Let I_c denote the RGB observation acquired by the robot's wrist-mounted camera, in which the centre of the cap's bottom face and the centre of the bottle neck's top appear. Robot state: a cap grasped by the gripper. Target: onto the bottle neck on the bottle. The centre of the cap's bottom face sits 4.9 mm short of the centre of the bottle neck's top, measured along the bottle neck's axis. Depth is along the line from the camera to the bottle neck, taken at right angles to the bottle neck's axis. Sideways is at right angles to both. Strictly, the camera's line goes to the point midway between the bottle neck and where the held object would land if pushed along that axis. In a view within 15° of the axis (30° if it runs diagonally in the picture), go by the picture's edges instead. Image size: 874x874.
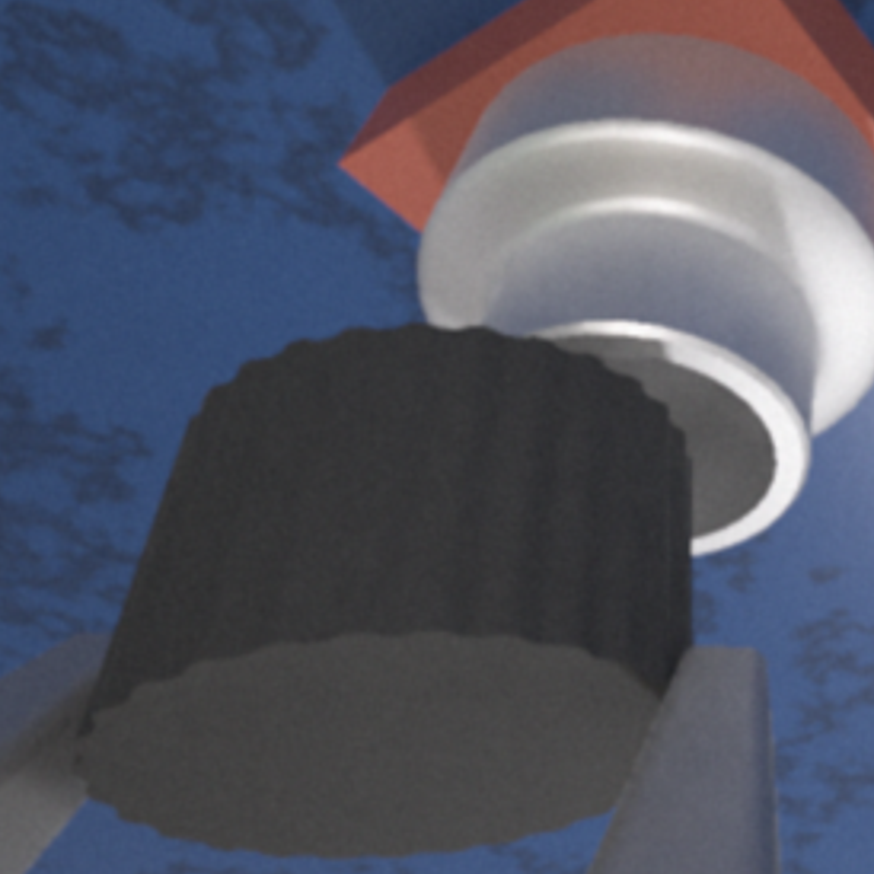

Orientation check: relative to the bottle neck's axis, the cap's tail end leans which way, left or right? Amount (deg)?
right, 9°
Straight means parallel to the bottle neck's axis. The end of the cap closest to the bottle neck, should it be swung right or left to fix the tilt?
It should be swung right.
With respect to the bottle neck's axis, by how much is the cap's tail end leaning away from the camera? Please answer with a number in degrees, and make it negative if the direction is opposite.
4
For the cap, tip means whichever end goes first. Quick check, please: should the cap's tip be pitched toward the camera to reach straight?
No
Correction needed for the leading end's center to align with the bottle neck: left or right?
right
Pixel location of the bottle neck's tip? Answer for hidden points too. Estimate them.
[632, 456]
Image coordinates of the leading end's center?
[457, 472]
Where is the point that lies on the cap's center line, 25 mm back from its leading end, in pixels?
[417, 728]
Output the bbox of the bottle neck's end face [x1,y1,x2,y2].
[451, 333, 801, 558]
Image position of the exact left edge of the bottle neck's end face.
[452, 416]
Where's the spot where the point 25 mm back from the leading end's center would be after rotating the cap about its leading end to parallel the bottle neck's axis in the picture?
[364, 715]
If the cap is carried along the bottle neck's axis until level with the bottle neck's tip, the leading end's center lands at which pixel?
[472, 434]
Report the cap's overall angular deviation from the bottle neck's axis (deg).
10°
